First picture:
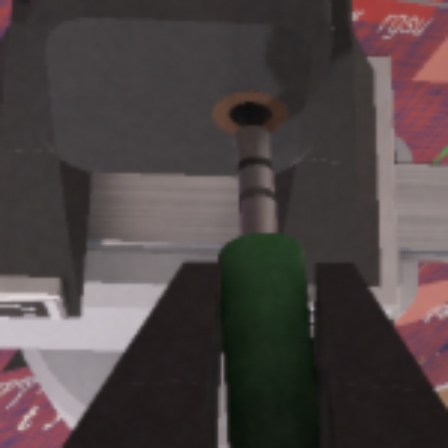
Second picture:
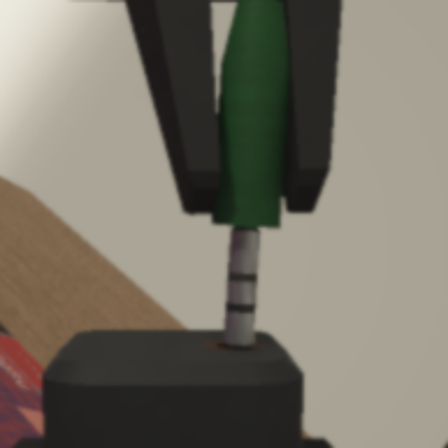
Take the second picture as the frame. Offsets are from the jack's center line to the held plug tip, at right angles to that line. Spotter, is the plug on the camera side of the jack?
Yes
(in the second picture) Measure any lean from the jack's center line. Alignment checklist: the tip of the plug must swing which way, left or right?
right
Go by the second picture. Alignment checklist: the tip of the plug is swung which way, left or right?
left
